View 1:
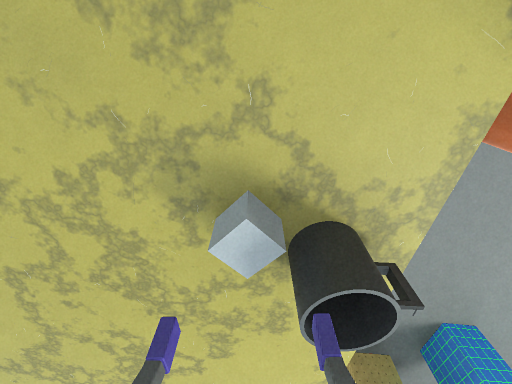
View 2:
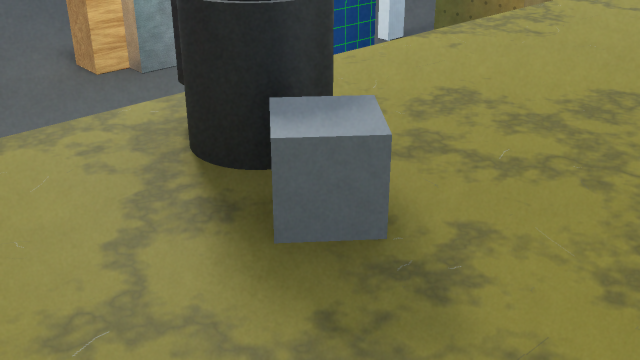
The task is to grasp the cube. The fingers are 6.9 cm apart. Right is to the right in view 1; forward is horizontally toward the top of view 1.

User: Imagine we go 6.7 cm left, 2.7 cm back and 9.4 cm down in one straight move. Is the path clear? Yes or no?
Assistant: No
